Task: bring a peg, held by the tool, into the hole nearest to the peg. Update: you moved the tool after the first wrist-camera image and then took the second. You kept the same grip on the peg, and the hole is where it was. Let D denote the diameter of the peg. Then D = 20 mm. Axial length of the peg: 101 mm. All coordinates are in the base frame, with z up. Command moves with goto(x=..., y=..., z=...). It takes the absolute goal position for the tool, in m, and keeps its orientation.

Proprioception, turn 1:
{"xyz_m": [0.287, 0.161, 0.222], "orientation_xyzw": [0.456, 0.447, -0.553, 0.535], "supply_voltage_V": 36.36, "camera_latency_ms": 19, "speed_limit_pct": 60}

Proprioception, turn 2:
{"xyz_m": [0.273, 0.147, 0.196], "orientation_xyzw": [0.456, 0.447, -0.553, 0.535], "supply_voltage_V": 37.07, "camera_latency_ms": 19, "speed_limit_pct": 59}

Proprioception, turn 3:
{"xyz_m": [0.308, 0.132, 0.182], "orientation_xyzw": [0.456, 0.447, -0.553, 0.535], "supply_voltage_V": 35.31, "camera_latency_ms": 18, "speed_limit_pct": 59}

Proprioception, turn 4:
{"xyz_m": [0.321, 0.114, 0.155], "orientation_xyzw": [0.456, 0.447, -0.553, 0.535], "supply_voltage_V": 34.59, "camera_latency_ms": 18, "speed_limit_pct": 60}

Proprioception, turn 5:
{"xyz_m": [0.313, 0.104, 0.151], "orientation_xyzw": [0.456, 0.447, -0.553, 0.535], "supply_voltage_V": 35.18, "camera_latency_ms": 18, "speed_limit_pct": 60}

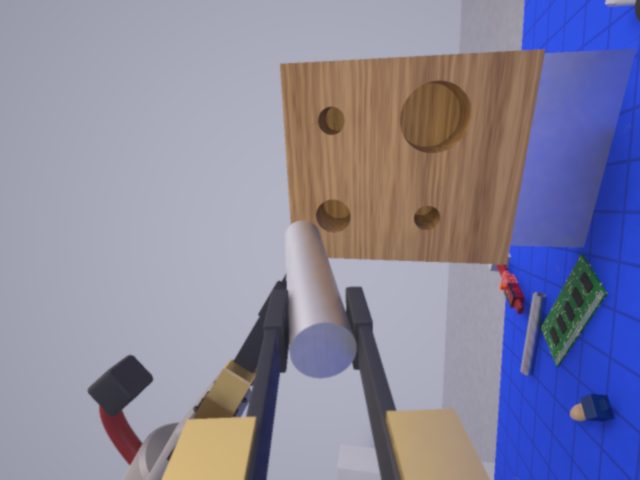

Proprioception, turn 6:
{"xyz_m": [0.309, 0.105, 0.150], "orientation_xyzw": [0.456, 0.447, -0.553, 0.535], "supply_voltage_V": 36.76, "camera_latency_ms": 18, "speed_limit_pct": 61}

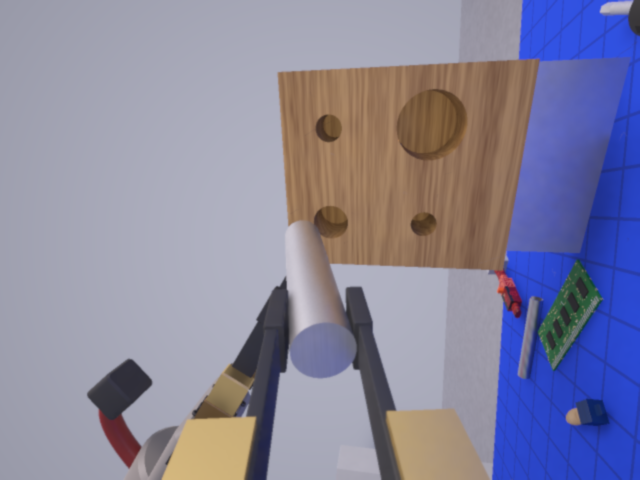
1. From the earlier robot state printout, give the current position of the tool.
[0.309, 0.105, 0.150]
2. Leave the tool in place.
goto(x=0.309, y=0.105, z=0.150)
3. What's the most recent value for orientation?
[0.456, 0.447, -0.553, 0.535]
